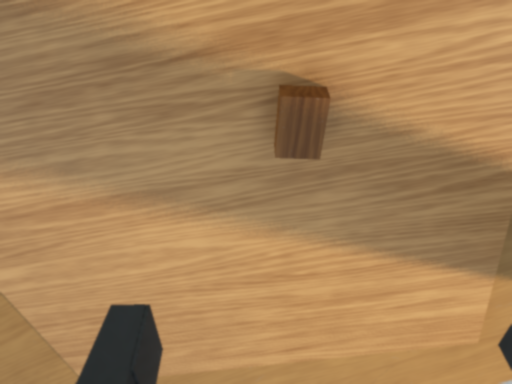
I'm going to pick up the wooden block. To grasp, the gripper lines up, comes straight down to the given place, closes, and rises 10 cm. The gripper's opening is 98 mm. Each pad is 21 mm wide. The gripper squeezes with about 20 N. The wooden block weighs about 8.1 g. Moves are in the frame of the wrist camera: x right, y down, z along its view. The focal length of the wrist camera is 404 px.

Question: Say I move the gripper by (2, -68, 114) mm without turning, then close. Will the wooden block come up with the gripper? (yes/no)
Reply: yes

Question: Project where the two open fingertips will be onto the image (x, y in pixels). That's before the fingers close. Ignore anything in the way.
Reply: (210, 138) and (386, 135)

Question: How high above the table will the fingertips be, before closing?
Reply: 8 mm
